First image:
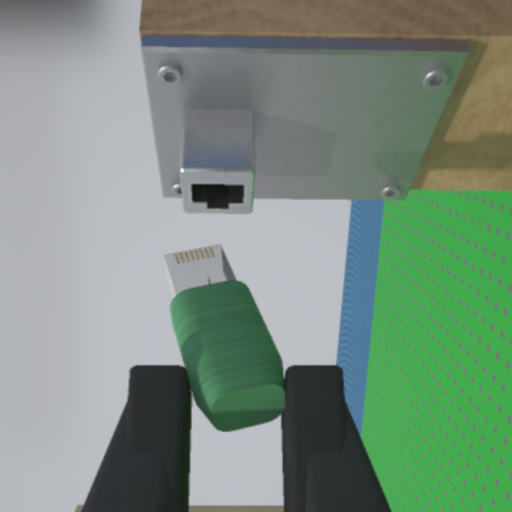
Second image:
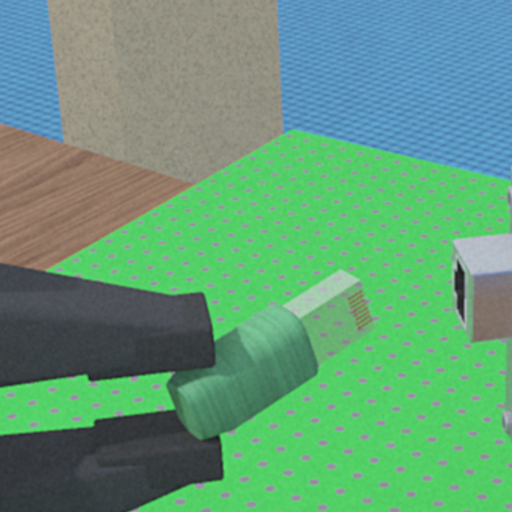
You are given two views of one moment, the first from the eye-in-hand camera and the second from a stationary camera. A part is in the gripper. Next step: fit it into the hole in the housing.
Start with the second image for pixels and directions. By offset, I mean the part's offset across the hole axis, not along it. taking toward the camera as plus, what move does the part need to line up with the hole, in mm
-8 mm
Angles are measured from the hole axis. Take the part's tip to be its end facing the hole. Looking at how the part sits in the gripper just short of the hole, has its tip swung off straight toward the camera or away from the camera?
Its tip has swung 15° away from the camera.
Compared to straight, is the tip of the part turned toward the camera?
No
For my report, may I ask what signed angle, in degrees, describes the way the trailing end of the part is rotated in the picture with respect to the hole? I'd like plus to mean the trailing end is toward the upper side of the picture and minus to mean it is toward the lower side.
-24°
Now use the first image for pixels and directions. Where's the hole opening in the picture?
(217, 193)
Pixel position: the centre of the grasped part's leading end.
(193, 262)
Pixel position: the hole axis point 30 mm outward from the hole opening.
(216, 312)
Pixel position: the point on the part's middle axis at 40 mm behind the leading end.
(247, 404)
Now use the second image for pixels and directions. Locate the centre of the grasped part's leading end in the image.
(359, 298)
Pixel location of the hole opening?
(461, 291)
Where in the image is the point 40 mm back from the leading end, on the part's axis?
(188, 408)
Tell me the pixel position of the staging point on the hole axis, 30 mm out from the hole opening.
(313, 308)
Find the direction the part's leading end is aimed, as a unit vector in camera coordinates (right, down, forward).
[0.76, -0.50, 0.41]
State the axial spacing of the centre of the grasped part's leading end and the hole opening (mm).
22 mm
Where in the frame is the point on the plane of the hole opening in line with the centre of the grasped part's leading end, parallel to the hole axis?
(469, 285)
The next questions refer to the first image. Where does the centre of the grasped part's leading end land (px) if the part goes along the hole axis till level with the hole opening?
(196, 174)
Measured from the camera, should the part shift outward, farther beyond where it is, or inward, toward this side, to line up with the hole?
Outward
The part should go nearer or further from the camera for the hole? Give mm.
Further, 6 mm.
